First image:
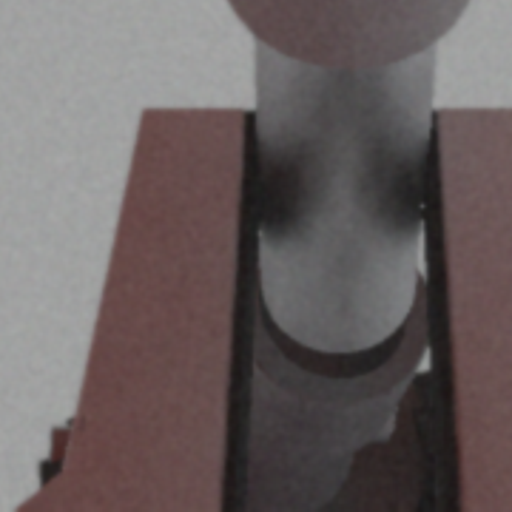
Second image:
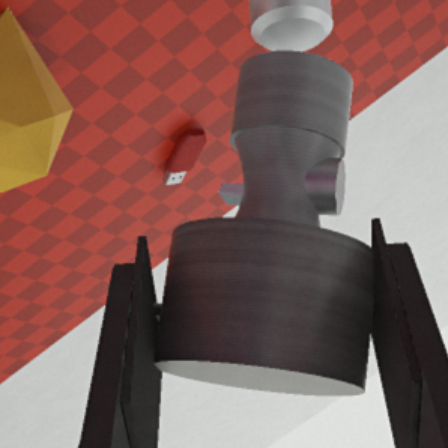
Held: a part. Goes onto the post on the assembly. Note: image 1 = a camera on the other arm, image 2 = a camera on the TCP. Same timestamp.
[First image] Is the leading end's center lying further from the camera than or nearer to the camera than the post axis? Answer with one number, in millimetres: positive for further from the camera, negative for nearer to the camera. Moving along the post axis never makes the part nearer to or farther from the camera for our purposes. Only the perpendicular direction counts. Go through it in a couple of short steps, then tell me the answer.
The first image: leading end at (333, 303), post at (338, 285)
The second image: leading end at (295, 76), post at (292, 36)
Let g be the gap along the axis, d the offset away from the first image's camera, and s the offset to the right in the first image
s ≈ -0.3 mm
In the first image it looks 1.4 mm out along the axis: 0.45 g - 0.89 d = 1.4
In the second image it looks 5.9 mm out along the axis: 0.86 g + 0.5 d - 0.1 s = 5.9
Solving: g = 6.0 mm, d = 1.5 mm
=> 1.5
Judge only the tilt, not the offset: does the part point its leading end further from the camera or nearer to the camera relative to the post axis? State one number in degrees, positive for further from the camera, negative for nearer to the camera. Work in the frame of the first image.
0
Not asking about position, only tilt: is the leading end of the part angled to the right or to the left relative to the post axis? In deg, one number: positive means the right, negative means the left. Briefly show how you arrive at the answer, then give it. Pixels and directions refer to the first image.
Leading end at (333, 303)
30 mm back along its center line: (266, 446)
If it were straight, that would be at (329, 453)
The difference has a component of 63.9 px to the left
At about 10.58 px/mm, that's 63.9 / 10.58 = 6.0 mm
Its back end leans asin(6.0 / 30) = 12° that way, so its leading end points to the right
=> 12
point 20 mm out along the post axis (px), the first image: (335, 394)
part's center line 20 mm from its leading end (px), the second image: (280, 204)
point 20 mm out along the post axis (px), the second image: (303, 159)
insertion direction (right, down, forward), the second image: [-0.07, -0.96, 0.26]
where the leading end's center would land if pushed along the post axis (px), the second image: (292, 41)
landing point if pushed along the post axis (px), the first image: (334, 269)
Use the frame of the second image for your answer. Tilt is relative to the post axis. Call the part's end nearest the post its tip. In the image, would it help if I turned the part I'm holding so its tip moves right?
No
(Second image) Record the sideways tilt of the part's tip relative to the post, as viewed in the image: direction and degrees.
Right, 11°
